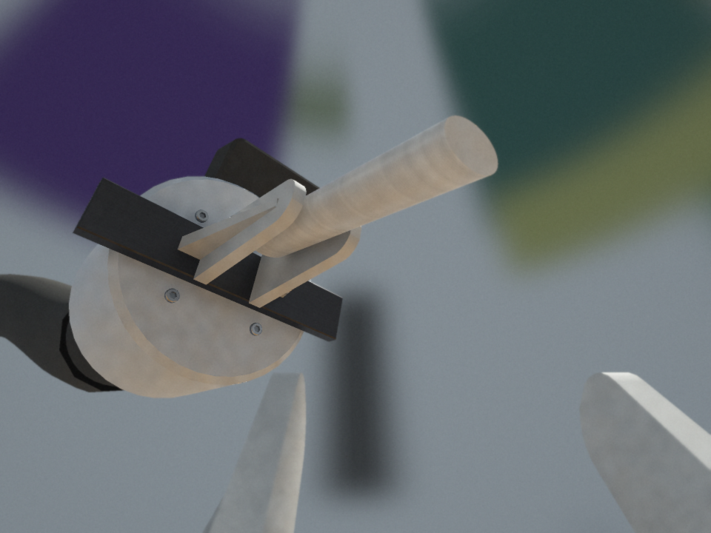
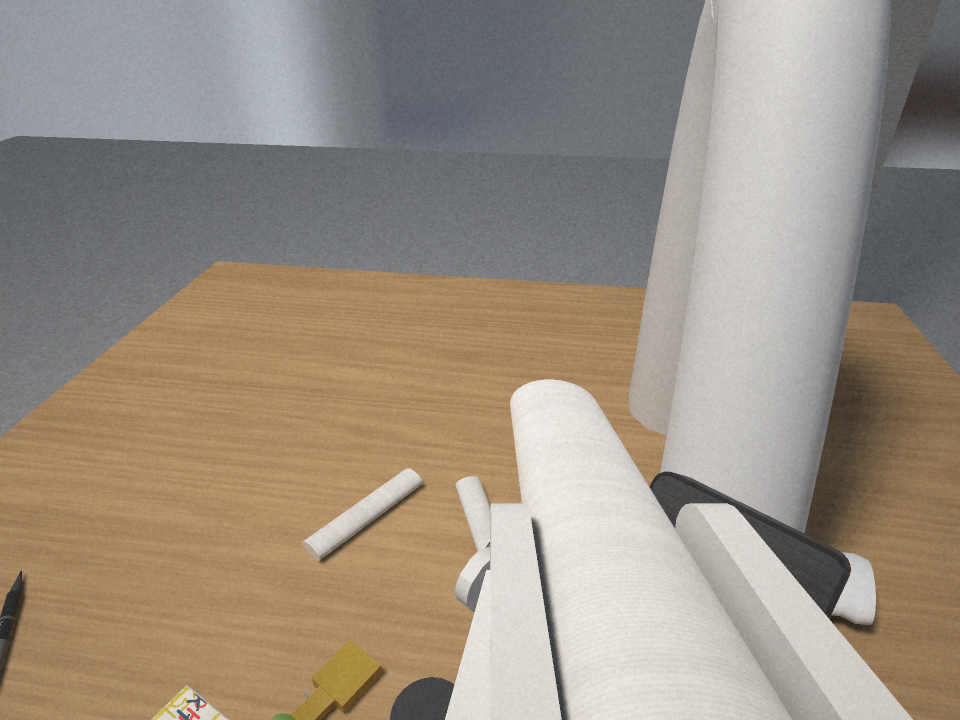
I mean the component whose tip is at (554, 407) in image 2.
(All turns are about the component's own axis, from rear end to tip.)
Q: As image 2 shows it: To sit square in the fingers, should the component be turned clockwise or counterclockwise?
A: Counterclockwise
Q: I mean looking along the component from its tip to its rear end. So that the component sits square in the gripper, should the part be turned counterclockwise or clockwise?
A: Clockwise
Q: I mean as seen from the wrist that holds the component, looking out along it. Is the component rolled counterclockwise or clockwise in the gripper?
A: Clockwise
